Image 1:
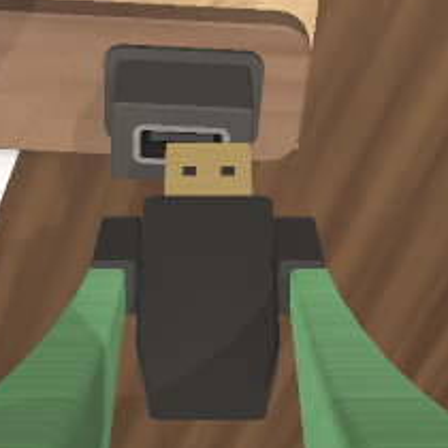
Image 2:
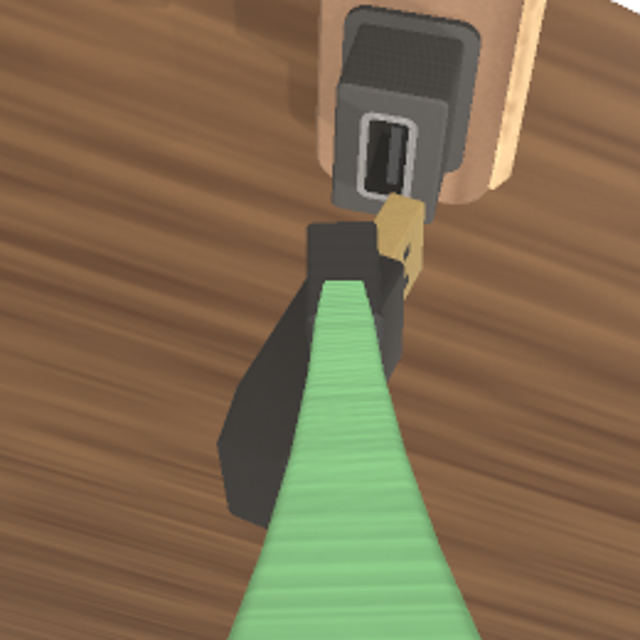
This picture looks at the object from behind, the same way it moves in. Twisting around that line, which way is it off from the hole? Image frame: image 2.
Counterclockwise.
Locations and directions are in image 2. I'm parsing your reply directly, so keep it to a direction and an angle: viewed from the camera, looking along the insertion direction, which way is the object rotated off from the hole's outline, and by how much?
counterclockwise 3°
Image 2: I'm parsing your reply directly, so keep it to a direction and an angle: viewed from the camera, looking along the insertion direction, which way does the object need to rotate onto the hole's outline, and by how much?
clockwise 3°
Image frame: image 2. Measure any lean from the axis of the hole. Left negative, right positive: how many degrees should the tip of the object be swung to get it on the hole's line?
-11°
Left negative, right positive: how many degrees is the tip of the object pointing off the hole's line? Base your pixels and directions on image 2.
11°
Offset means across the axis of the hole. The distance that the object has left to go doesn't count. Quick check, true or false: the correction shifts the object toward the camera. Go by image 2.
True
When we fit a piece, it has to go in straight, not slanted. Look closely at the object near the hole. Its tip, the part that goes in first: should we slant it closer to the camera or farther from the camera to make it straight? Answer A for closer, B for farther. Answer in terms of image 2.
B
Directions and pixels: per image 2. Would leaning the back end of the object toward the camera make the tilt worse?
No
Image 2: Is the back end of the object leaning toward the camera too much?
No
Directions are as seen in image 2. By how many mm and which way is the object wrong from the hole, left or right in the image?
5 mm right
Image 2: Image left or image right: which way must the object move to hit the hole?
Image left
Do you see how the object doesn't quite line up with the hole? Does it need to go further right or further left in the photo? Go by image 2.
It needs to go further left.
